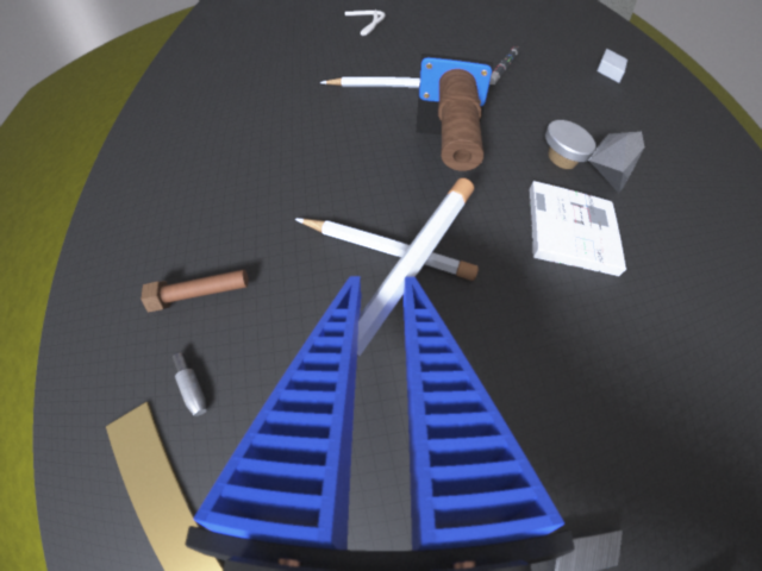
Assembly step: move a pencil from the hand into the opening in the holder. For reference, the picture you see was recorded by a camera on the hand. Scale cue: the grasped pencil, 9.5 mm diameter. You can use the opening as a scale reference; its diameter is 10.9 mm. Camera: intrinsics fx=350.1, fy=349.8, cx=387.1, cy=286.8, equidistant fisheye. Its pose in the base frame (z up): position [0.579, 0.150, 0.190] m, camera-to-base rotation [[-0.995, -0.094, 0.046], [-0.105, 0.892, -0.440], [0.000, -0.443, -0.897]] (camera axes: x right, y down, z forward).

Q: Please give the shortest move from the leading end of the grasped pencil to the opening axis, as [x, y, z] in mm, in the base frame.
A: [0.0, 0.0, -6.1]
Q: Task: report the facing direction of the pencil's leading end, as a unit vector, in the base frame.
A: [-0.44, -0.90, -0.02]
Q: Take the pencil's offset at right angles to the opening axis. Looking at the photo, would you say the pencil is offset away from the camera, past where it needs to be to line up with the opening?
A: No
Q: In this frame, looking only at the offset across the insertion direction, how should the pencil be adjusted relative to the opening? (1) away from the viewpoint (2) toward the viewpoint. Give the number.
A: 1
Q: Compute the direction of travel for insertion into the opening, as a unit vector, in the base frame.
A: [0.00, -1.00, 0.00]
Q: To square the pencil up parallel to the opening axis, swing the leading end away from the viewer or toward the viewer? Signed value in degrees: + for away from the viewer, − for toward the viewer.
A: -6.9
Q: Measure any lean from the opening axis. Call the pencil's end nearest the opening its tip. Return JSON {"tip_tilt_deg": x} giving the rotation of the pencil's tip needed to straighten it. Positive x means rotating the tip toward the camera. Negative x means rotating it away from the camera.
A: {"tip_tilt_deg": 6.9}
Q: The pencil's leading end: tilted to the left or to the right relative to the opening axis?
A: Right
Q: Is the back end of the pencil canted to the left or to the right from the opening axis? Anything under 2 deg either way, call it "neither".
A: Left
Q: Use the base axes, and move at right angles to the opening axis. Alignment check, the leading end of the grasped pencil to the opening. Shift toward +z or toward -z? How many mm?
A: 6 mm -z
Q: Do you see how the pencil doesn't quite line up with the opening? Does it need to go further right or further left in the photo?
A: It needs to go further left.
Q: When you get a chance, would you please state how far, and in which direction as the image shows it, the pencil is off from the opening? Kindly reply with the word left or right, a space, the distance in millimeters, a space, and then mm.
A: right 1 mm
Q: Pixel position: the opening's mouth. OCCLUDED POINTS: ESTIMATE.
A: (462, 156)
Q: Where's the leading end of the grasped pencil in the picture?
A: (466, 184)
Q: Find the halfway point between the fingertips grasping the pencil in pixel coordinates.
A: (382, 286)
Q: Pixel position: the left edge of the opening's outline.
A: (453, 156)
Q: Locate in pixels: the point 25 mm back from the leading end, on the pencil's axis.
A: (444, 215)
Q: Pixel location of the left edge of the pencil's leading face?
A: (459, 182)
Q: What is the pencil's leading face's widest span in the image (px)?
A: 15
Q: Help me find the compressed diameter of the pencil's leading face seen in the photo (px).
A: 10
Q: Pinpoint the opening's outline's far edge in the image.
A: (462, 163)
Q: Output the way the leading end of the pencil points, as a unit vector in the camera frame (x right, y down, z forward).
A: [0.54, -0.75, 0.39]
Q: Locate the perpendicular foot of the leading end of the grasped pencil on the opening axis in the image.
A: (464, 192)
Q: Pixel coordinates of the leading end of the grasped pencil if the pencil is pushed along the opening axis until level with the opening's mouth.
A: (464, 148)
